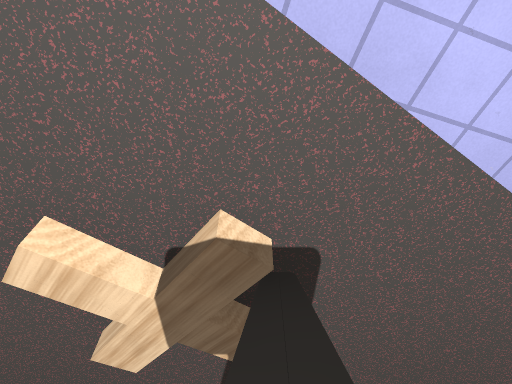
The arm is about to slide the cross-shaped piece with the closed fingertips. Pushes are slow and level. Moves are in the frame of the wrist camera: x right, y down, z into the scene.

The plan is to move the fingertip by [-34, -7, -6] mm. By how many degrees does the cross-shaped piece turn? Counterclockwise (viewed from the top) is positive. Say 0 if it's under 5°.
21

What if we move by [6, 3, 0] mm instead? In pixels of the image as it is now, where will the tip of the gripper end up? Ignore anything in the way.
[290, 280]

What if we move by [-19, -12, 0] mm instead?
[237, 248]

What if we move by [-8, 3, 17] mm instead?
[260, 272]
